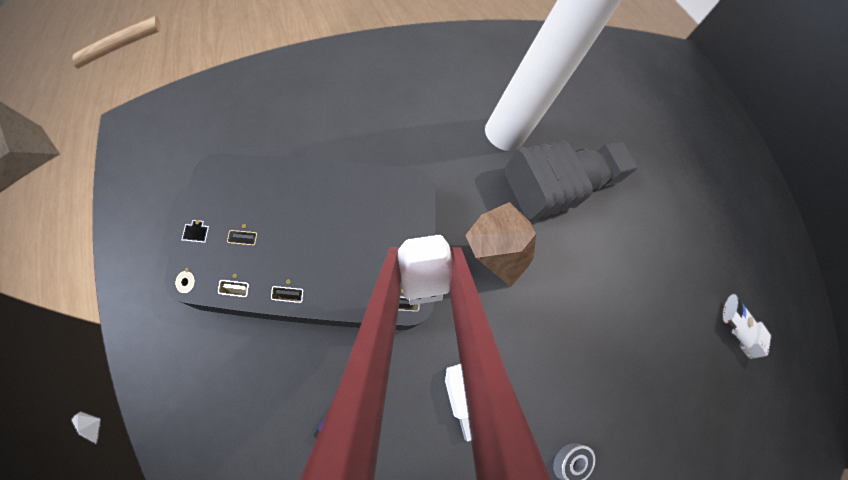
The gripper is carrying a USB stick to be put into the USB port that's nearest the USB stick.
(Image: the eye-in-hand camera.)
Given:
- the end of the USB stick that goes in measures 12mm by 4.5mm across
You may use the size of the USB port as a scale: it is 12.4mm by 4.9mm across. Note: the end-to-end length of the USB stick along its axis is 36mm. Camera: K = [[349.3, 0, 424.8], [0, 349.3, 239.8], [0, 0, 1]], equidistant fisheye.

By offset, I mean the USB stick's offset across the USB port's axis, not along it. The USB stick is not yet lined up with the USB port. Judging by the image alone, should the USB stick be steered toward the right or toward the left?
Toward the left
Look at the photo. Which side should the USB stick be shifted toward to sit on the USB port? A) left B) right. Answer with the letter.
A
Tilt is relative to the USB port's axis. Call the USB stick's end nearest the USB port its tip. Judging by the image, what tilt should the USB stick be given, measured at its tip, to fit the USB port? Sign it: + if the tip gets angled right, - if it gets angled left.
-11°
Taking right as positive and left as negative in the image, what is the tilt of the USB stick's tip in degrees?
11°
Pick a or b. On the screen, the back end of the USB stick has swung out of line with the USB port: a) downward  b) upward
b
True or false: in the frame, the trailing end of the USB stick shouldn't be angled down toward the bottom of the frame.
False
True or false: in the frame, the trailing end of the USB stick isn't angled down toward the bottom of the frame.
True
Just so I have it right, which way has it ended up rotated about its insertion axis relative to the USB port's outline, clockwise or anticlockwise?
Anticlockwise
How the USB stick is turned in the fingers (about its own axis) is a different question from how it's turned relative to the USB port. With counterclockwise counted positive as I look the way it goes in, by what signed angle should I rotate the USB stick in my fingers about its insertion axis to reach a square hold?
-10°
